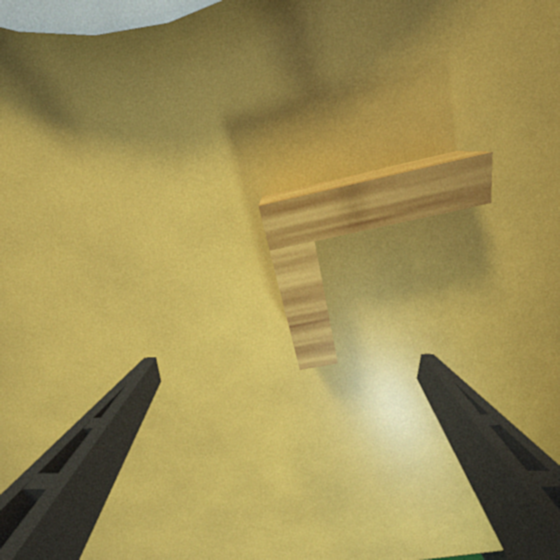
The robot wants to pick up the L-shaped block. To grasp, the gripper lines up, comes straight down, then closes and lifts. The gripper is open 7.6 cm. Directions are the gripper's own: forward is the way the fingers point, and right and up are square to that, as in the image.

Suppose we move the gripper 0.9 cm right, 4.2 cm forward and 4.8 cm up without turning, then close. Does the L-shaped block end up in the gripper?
No.

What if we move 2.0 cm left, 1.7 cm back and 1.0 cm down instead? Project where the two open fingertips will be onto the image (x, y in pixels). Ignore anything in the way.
[63, 444] and [358, 442]

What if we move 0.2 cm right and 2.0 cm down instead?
[174, 419] and [414, 417]
